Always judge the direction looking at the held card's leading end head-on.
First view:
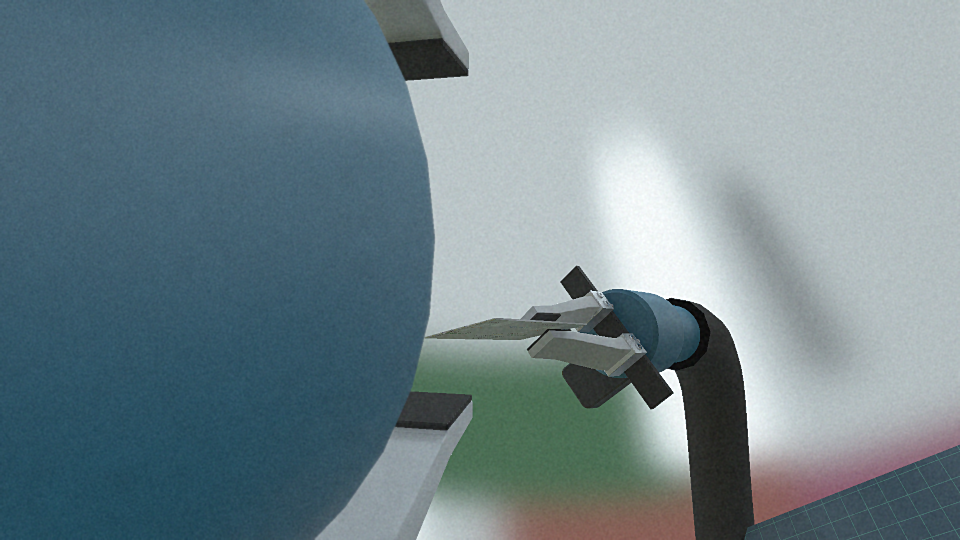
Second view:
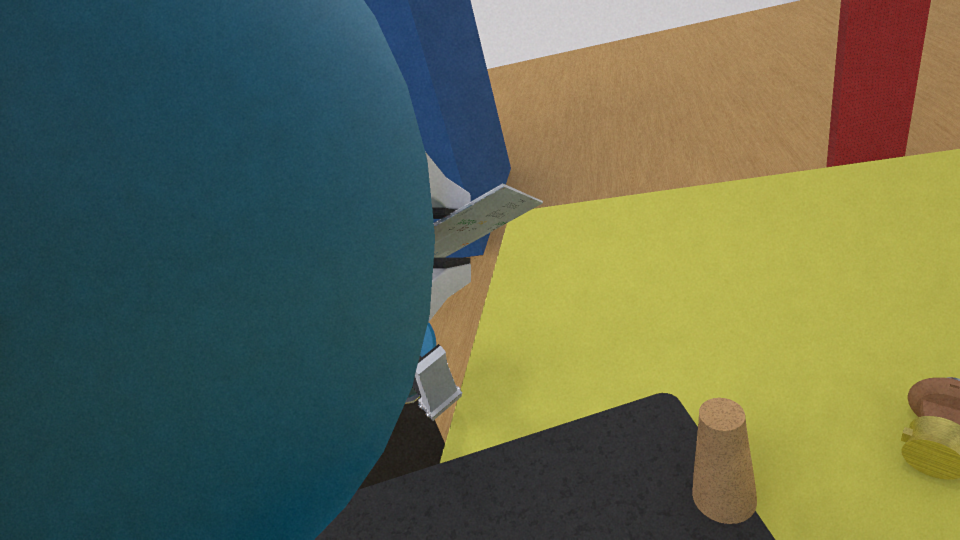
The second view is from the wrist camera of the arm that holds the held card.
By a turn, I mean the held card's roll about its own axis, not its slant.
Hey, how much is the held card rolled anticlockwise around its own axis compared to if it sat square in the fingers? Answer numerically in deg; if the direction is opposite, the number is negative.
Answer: -28
